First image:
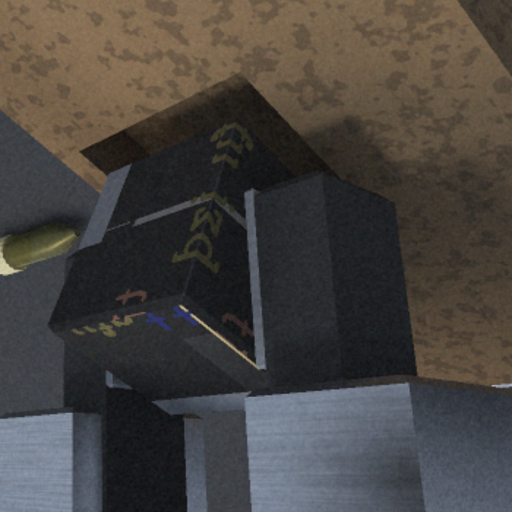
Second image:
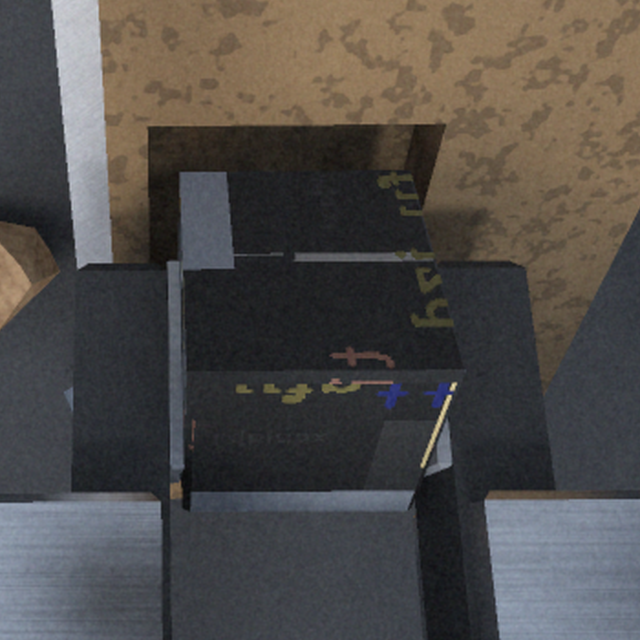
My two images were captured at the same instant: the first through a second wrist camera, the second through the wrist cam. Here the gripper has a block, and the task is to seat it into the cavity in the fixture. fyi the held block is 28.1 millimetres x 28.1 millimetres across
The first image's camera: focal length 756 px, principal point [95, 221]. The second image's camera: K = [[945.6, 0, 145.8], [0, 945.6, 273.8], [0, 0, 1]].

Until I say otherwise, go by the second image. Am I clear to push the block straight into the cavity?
Yes. It's lined up and straight, so push it straight in.
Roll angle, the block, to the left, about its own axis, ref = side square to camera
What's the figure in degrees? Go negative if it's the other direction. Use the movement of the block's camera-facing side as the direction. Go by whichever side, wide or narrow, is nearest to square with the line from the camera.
-11
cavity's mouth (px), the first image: [222, 184]
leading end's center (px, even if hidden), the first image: [225, 195]
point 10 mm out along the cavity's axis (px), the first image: [208, 232]
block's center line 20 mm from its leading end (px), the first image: [195, 296]
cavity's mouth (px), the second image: [282, 231]
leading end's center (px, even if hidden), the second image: [283, 245]
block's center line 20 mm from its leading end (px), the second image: [299, 365]
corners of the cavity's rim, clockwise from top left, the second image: [147, 126], [446, 123], [392, 316], [150, 318]
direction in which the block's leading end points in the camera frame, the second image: [0.00, -0.74, 0.67]
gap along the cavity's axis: 1 mm
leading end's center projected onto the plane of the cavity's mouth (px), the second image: [282, 237]
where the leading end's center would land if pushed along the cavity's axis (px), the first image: [227, 188]
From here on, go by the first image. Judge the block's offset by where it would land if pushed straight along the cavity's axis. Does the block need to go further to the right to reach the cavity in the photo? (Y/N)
N
